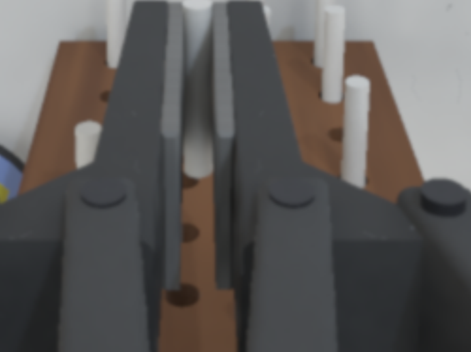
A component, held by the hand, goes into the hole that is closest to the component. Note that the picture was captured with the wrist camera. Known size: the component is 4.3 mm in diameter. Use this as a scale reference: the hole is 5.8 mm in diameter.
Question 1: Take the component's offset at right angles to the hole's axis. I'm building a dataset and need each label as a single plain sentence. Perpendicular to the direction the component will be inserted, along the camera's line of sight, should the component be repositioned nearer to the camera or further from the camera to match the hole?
It should be repositioned further from the camera.
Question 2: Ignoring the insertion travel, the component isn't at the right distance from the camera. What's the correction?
Move it farther from the camera.
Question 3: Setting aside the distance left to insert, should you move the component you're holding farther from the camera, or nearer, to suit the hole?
Farther
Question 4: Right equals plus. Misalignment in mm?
2.5 mm
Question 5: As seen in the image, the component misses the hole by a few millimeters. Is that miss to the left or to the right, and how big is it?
To the right, 2.5 mm
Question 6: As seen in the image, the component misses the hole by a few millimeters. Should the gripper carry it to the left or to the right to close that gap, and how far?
To the left, 2.5 mm
